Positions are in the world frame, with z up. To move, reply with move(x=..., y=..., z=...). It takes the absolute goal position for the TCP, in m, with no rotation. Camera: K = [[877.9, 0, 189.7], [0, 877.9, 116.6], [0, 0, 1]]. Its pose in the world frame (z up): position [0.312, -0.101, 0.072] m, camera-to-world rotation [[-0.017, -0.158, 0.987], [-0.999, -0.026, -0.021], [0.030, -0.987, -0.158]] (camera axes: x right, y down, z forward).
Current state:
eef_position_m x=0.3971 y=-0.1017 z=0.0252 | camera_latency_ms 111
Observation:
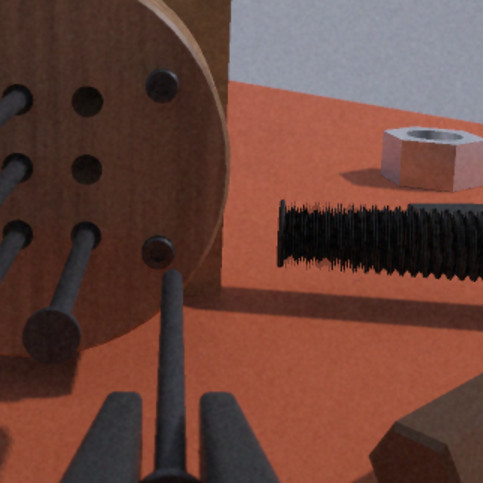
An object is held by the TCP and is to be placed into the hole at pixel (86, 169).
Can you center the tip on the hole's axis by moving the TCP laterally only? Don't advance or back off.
move(x=0.3971, y=-0.0871, z=0.0389)
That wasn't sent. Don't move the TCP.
move(x=0.3971, y=-0.1017, z=0.0252)
